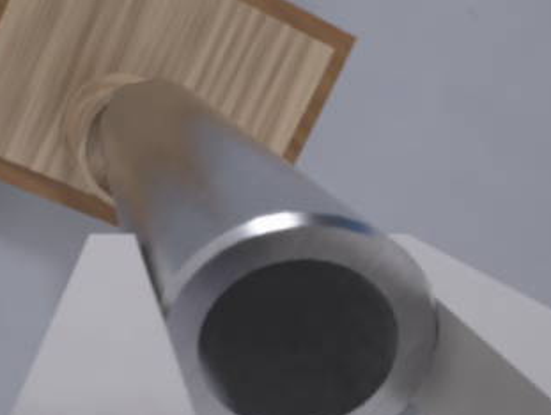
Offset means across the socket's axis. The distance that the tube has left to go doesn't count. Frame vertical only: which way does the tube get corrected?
Toward the bottom

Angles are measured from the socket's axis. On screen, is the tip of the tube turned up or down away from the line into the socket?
up

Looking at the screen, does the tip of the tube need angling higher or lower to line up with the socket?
Lower

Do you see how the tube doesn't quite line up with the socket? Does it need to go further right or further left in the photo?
It needs to go further right.

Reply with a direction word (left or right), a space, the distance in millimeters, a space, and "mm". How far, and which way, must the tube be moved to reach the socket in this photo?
right 2 mm

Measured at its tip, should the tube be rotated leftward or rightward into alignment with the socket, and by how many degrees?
Leftward, 9.8°

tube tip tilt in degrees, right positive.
9.8
